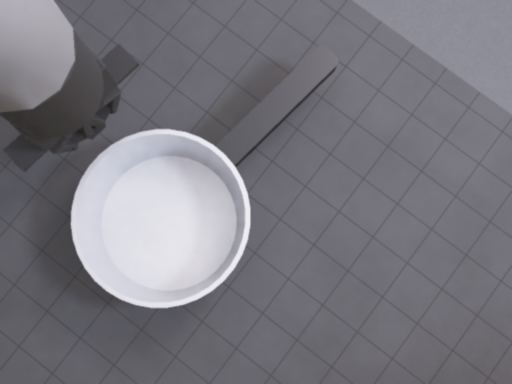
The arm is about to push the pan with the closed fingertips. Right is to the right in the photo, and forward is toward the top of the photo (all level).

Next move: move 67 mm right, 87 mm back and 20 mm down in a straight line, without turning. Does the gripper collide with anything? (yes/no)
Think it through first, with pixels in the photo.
Path of the gripper's tip: (89, 123) to (173, 232)
Height above the table: 37 mm to 17 mm
After 18 mm, a finger hits the pan at (106, 150).
Answer: yes
